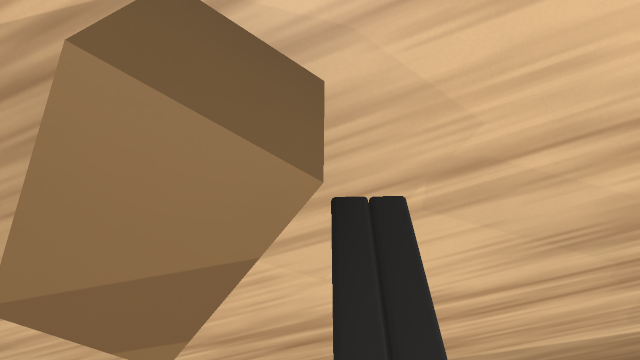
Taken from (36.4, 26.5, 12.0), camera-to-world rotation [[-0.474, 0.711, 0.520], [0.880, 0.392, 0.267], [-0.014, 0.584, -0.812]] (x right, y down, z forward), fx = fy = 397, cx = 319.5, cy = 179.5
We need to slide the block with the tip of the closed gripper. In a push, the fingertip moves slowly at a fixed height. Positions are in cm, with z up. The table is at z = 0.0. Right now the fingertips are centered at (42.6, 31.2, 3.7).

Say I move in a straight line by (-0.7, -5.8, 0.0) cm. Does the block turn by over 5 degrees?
Yes.

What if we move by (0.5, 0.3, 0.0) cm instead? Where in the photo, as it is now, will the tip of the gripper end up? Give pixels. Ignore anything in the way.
(365, 244)

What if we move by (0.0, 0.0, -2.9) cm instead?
(359, 171)
